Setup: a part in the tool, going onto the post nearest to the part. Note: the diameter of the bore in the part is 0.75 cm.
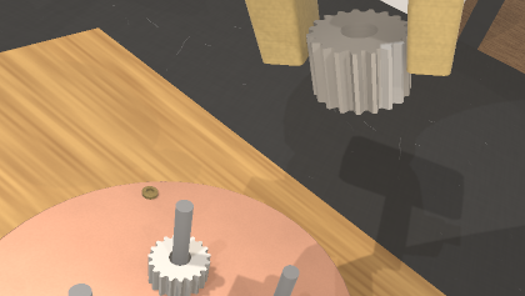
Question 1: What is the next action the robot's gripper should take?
Tilt the part's top 21.8° right, pivoting on its bottom. Shift the part 1.0 mm toward the camera. Then slide it straight on.
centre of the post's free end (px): [291, 272]
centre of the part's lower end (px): [362, 88]
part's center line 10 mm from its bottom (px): [360, 43]
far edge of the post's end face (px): [293, 265]
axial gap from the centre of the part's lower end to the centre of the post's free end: 72.1 mm
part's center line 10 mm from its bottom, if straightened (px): [378, 48]
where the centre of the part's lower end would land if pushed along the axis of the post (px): [291, 269]
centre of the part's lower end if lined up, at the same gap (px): [361, 90]
